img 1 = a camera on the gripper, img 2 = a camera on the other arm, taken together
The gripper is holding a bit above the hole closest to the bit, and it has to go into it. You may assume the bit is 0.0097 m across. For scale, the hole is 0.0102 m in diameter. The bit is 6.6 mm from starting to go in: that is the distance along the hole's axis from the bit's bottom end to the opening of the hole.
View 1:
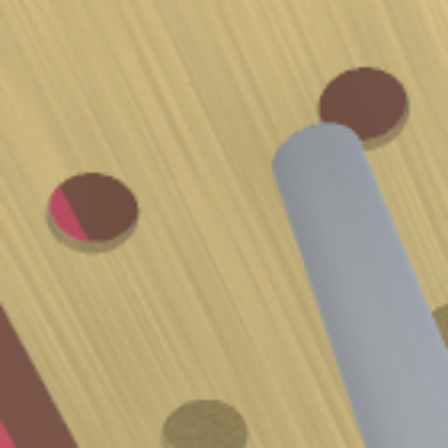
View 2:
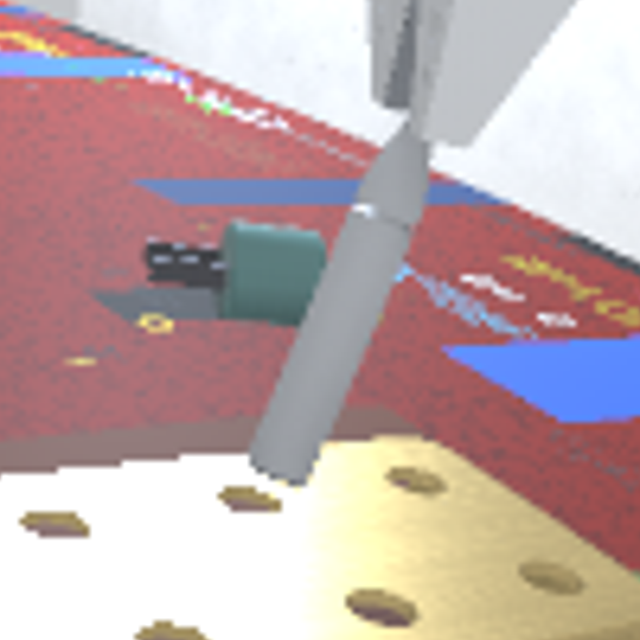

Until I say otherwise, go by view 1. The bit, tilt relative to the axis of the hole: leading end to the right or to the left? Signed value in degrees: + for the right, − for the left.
-10
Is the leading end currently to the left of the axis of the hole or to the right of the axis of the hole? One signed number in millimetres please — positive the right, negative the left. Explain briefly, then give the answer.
Leading end at (314, 150), hole at (363, 109)
Gap along the axis ≈ 6.6 mm
Pushed straight in, it lands at (310, 120)
Its miss has a component of 54.3 px to the left
Scale that way ≈ 9.05 px/mm
Offset = 54.3 / 9.05 = 6.0 mm
Final answer: -6.0
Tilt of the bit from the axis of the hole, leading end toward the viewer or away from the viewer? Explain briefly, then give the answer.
Leading end at (314, 150)
30 mm back along its center line: (406, 395)
If it were straight, that would be at (336, 327)
The difference has a component of 95.2 px away from the viewer
At about 9.83 px/mm, that's 95.2 / 9.83 = 9.7 mm
Its rear end leans asin(9.7 / 30) = 19° that way, so its leading end points toward the viewer
Final answer: toward
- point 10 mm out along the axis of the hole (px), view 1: (373, 154)
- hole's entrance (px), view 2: (249, 500)
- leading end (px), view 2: (273, 477)
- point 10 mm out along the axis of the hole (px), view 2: (261, 438)
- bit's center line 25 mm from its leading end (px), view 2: (342, 315)
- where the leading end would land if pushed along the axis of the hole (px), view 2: (265, 519)
